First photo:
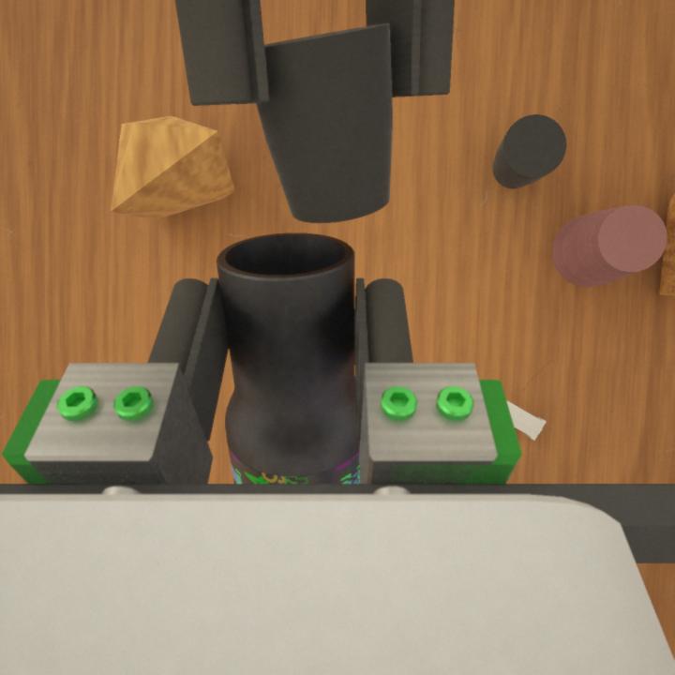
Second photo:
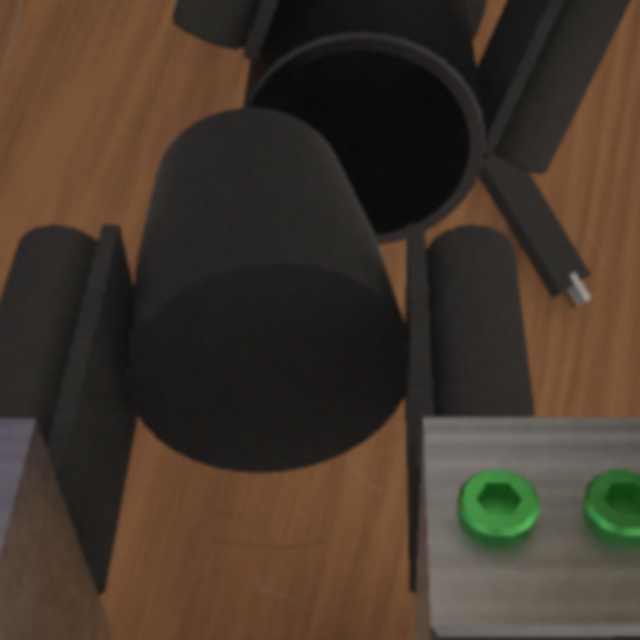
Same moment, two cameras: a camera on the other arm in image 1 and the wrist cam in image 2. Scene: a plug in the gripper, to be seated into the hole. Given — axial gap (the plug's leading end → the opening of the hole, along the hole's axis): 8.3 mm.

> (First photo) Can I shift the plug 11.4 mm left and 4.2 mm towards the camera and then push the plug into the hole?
Not yet. Swing the plug's back end 8° right and 3° away from the camera, pivoting on its leading end. Then make that move, and push it straight in.
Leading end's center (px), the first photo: (340, 204)
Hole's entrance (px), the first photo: (286, 252)
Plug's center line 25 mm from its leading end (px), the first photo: (319, 66)
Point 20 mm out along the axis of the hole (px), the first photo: (278, 148)
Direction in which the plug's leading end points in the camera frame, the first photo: [0.15, 0.83, 0.54]
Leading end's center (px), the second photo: (249, 190)
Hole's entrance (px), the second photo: (362, 149)
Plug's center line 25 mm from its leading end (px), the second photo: (268, 343)
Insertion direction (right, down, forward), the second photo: [-0.01, -0.71, 0.71]
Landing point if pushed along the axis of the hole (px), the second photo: (255, 148)
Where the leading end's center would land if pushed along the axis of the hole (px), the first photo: (340, 244)
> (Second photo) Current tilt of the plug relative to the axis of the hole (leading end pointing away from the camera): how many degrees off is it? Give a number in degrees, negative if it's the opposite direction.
1
